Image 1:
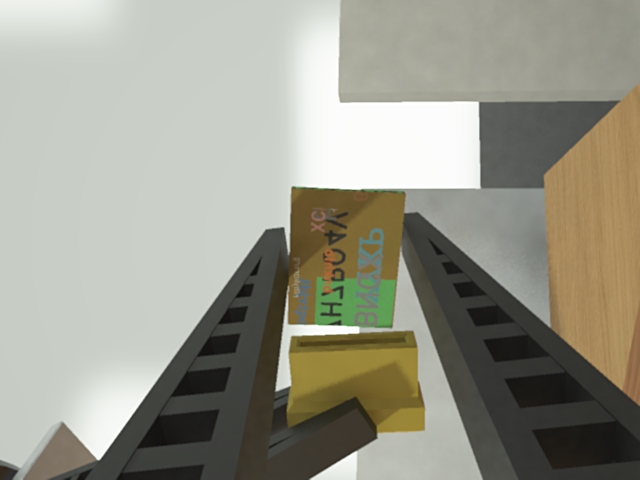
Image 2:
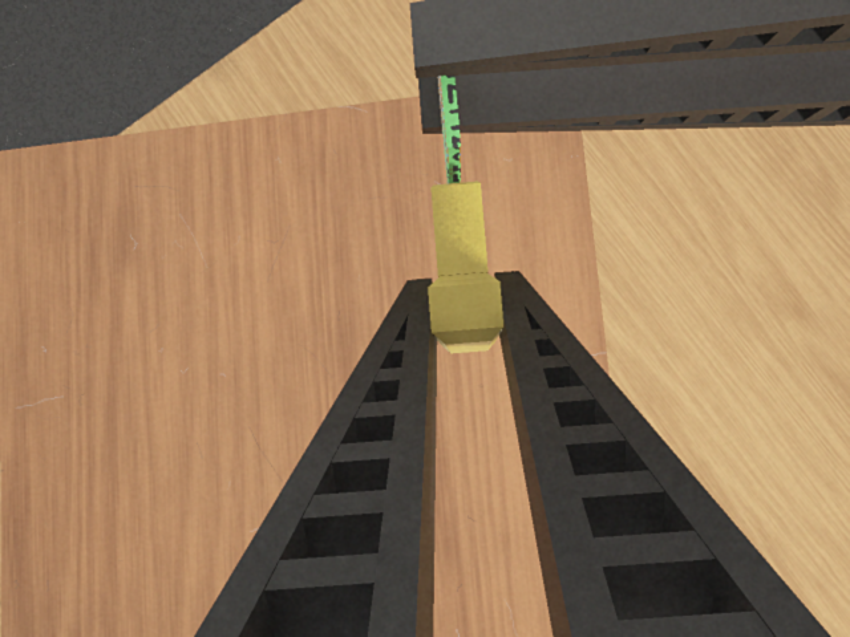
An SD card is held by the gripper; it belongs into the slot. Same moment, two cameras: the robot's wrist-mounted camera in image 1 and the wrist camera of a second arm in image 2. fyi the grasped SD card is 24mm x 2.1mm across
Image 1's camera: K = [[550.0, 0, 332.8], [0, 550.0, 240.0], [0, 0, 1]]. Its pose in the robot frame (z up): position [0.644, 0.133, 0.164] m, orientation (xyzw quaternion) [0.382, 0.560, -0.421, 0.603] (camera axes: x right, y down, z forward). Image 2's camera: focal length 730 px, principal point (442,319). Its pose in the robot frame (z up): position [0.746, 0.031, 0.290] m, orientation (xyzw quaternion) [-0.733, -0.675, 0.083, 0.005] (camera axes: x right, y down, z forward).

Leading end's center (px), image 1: (339,324)
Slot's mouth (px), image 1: (352,340)
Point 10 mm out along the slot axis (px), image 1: (350,301)
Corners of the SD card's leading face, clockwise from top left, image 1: (287,320), (391,324), (392,328), (287,325)
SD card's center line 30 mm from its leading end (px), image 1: (347,198)
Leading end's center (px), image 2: (454,178)
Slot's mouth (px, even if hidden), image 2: (457,206)
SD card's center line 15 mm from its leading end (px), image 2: (446,95)
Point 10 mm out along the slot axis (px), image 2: (452,149)
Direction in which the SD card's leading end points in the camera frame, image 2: [0.08, 0.98, -0.20]
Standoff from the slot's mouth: 4.2 mm
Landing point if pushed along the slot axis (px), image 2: (456,202)
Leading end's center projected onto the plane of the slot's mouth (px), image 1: (340,340)
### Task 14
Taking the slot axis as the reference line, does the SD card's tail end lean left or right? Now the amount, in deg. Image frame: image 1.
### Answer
Right, 6.1 deg
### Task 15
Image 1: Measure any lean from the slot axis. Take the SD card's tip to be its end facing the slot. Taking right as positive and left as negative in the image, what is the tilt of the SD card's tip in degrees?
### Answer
-6.1°
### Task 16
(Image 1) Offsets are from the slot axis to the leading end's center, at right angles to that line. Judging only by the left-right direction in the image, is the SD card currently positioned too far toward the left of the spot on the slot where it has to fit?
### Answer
Yes
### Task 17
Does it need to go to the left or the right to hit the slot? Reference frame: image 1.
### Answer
right
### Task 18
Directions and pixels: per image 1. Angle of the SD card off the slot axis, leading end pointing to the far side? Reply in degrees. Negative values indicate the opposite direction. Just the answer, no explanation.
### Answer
-0.3
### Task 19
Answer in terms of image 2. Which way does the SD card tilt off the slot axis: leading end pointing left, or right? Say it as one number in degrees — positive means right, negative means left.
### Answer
0.4
